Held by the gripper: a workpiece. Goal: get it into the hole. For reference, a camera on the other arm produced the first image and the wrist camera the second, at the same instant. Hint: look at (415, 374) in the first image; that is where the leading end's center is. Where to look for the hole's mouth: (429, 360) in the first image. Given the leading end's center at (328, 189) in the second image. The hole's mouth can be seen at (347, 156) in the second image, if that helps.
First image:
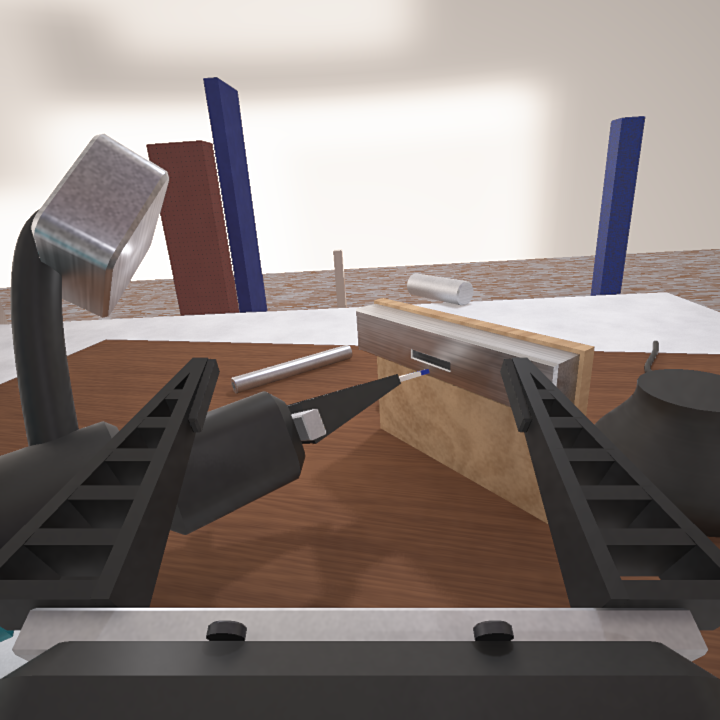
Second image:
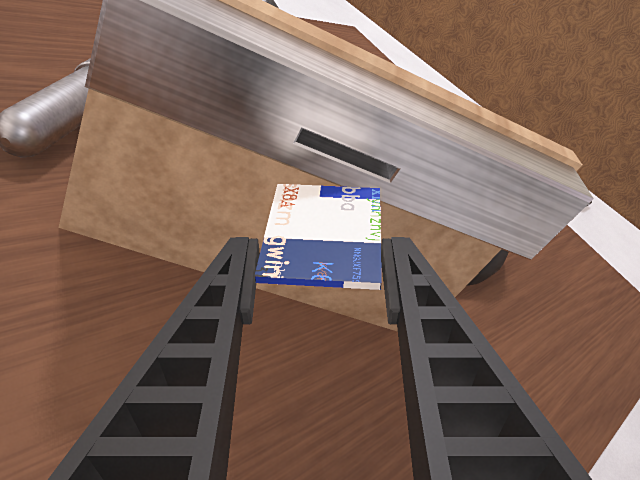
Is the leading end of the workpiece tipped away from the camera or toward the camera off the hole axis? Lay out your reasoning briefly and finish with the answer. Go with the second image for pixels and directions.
If it were straight, the workpiece would be seen about 37° from end-on
It's seen about 34° from end-on
Its rear end leans 37 - 34 = 3° toward the camera, so its leading end points away from the camera
So: away

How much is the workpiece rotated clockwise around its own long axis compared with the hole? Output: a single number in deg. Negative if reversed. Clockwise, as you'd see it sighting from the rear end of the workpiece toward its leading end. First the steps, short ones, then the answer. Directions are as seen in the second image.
Across its leading end, its midline runs from (277, 187) to (379, 191)
Matched to the hole, that would run from (282, 168) to (372, 209)
So it's rolled about 26° counterclockwise
So: -26

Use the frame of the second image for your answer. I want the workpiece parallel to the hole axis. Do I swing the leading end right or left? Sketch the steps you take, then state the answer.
Leading end at (328, 189)
30 mm back along its center line: (318, 275)
If it were straight, that would be at (333, 281)
The difference has a component of 14.3 px left
At about 5.18 px/mm, that's 14.3 / 5.18 = 2.8 mm
Its rear end leans asin(2.8 / 30) = 5° that way, so its leading end points right
So: left

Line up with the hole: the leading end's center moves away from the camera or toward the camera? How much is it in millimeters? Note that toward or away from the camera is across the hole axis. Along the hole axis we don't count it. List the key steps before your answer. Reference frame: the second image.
The second image: leading end at (328, 189), hole at (347, 156)
The first image: leading end at (415, 374), hole at (429, 360)
Let g be the gap along the axis, d the offset away from the second image's camera, and s the offset to the right in the second image
s ≈ -5.2 mm
In the second image it looks 7.1 mm out along the axis: 0.55 g + 0.83 d + 0.03 s = 7.1
In the first image it looks 8.8 mm out along the axis: 0.75 g - 0.03 d - 0.66 s = 8.8
Solving: g = 7.3 mm, d = 3.9 mm
So: toward, 3.9 mm

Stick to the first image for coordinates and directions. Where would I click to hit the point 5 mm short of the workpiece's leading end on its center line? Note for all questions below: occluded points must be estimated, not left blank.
(407, 376)

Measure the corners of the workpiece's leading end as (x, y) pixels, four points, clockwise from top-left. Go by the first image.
(402, 375), (428, 368), (430, 372), (403, 379)

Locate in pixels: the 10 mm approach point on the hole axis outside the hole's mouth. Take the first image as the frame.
(414, 365)

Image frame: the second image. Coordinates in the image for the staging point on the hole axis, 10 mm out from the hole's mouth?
(350, 180)

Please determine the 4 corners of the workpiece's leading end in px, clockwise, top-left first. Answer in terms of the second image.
(277, 183), (379, 187), (379, 195), (278, 190)

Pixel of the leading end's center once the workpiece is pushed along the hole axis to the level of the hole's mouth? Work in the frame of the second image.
(327, 171)

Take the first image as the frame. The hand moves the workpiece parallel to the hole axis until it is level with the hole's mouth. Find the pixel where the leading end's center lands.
(426, 370)

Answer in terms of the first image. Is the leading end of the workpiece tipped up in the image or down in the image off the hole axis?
down

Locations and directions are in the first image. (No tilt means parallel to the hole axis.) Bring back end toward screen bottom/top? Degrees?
Toward screen bottom, 3°

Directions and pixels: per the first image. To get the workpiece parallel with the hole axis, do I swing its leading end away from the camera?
yes

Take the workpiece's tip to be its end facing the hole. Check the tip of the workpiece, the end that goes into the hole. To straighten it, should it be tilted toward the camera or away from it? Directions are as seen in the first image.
Away from it
